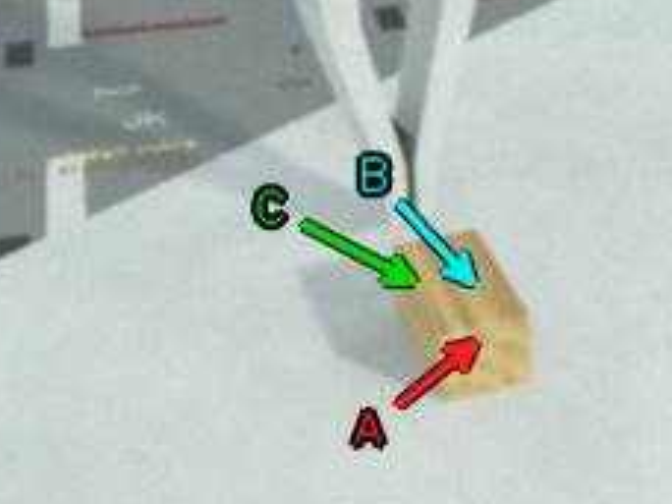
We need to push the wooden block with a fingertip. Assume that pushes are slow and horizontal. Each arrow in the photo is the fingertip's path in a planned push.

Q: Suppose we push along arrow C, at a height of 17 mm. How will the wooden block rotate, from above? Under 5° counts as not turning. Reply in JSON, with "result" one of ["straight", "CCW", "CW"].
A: {"result": "straight"}
